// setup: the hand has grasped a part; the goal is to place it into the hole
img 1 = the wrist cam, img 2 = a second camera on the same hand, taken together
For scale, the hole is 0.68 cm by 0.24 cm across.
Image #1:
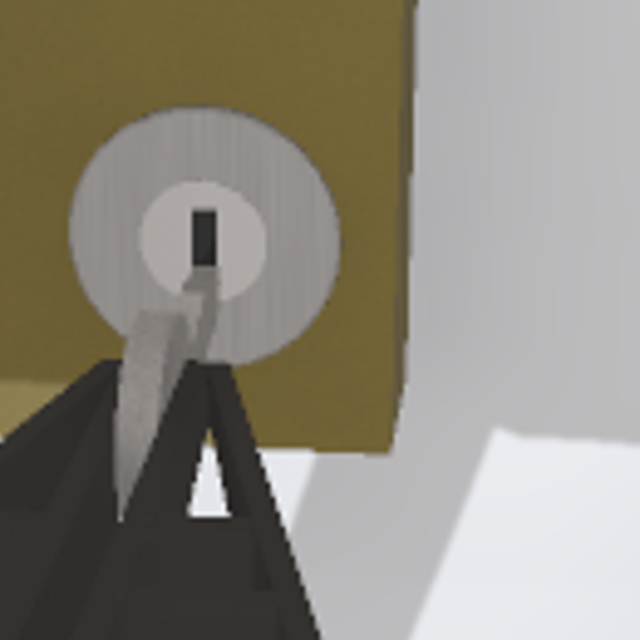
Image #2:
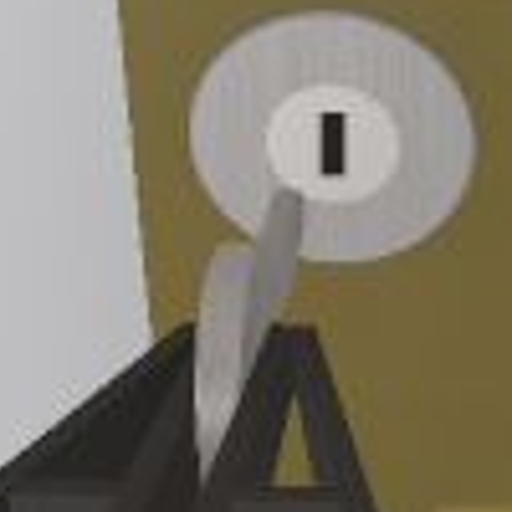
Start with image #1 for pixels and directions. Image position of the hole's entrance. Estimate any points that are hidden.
[203, 242]
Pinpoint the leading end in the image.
[209, 275]
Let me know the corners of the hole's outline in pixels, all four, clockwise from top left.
[191, 208], [215, 209], [216, 276], [192, 274]
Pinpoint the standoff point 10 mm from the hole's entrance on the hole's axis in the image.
[185, 270]
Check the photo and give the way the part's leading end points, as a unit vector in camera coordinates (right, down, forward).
[-0.04, -0.46, 0.89]
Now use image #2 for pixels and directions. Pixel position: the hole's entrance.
[332, 144]
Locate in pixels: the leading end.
[293, 209]
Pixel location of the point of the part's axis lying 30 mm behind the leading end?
[240, 366]
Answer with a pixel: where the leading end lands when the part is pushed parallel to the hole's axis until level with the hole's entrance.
[305, 145]
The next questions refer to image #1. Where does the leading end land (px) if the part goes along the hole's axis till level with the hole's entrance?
[229, 242]
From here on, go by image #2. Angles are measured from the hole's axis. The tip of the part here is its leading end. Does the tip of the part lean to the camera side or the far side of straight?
It leans to the far side, by 7°.
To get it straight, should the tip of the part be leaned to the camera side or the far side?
Lean it 7° to the camera side.
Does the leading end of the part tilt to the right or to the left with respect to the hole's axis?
Right
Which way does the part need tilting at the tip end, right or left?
Left
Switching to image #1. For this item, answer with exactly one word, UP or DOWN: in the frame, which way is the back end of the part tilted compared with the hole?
DOWN
